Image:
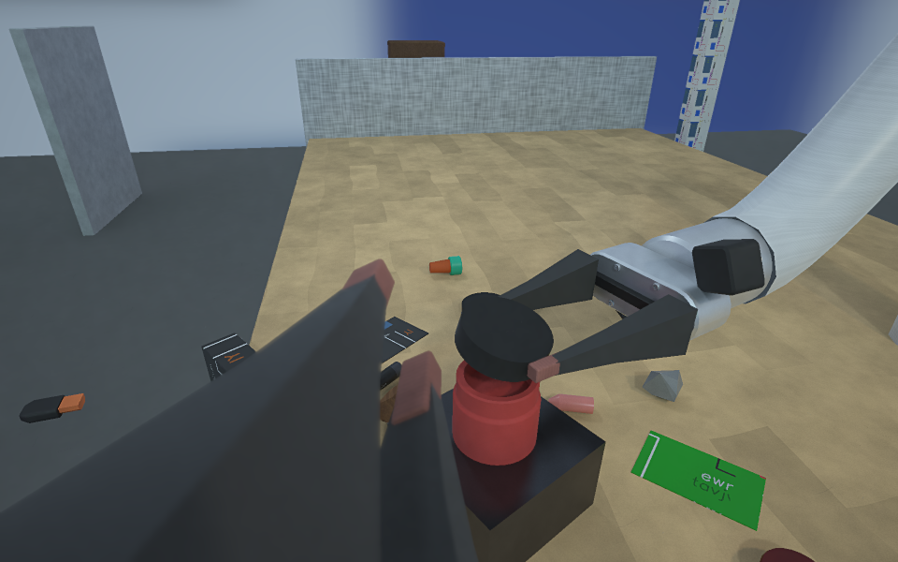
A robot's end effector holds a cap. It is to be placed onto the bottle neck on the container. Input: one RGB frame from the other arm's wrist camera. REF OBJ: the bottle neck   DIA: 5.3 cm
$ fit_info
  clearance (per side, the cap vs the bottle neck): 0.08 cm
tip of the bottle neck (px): [497, 374]
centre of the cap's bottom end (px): [499, 346]
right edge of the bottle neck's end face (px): [538, 377]
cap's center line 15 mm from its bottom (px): [506, 328]
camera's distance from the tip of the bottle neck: 32.4 cm
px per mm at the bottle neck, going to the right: 1.6
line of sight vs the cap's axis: 50 deg
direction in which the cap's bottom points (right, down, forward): [-0.23, 0.79, 0.57]
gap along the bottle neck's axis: 21.0 mm
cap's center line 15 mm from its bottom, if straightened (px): [501, 326]
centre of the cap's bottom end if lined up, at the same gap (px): [499, 346]

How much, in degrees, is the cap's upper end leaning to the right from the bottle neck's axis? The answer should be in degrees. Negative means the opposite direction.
+14

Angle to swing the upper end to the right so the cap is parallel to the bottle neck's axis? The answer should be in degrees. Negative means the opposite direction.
-14

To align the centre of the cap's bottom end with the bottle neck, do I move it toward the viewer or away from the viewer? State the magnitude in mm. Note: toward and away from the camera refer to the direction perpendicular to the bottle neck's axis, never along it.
0.0 mm

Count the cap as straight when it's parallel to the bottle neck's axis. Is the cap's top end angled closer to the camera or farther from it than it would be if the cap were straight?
It's angled closer to the camera.
